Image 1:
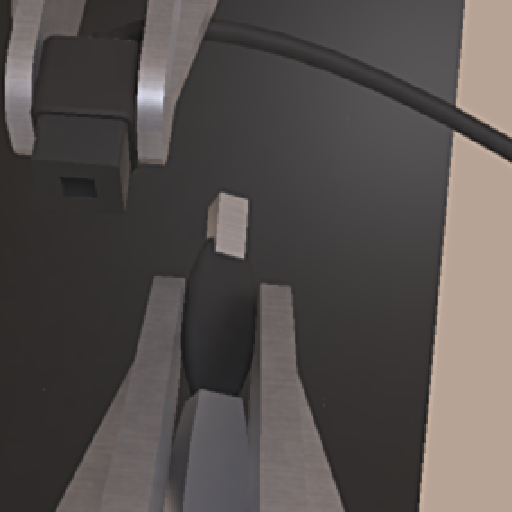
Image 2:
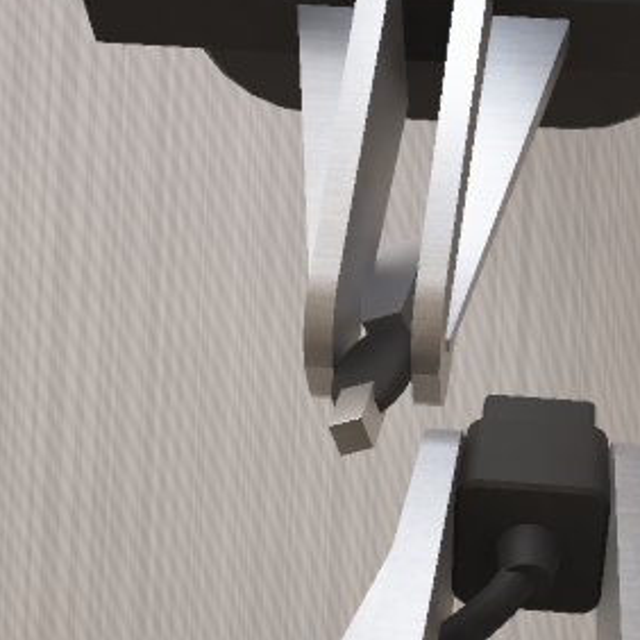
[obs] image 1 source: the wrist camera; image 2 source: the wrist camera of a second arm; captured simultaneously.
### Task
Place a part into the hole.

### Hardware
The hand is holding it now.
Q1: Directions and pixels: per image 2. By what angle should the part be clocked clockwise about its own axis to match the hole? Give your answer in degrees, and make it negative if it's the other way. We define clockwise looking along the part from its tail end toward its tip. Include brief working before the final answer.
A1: Across its tip, its midline runs from (333, 441) to (368, 432)
Matched to the hole, that would run from (332, 435) to (369, 438)
So it's rolled about 20° clockwise
So: -20

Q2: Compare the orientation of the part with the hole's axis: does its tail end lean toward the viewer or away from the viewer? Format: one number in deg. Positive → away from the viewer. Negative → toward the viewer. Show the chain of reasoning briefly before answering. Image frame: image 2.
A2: Tip at (350, 436)
50 mm back along its center line: (402, 296)
If it were straight, that would be at (402, 292)
The difference has a component of 3.3 px away from the viewer
At about 5.58 px/mm, that's 3.3 / 5.58 = 0.6 mm
Its tail end leans asin(0.6 / 50) = 1° that way, so its tip points toward the viewer
So: 1

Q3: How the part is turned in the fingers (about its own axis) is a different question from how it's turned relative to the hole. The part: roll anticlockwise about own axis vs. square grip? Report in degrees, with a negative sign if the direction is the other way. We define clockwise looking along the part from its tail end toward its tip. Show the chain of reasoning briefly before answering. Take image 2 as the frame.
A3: Across its tip, its midline runs from (333, 441) to (368, 432)
Square in the fingers, that would run from (332, 435) to (369, 438)
So it's rolled about 20° clockwise
So: -20

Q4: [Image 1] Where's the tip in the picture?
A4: (228, 202)

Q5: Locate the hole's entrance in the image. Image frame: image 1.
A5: (79, 188)

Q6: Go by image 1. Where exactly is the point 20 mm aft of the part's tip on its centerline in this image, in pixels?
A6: (219, 315)

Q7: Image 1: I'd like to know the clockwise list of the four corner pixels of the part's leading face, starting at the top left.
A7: (220, 191), (248, 199), (236, 213), (209, 206)

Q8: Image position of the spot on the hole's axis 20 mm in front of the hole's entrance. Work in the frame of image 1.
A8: (61, 299)

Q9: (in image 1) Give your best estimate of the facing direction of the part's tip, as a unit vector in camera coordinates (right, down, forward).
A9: [0.08, -0.91, 0.41]

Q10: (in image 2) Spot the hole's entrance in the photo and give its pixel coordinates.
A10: (536, 446)

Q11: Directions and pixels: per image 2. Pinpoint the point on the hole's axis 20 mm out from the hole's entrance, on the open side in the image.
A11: (541, 378)

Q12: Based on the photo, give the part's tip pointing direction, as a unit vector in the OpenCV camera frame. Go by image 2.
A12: [-0.07, 0.49, -0.87]

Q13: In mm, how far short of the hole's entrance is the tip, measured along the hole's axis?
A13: 0.2 mm

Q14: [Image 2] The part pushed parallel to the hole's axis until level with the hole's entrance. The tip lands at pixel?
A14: (350, 437)

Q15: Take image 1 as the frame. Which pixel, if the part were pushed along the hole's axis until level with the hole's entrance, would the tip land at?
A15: (228, 201)
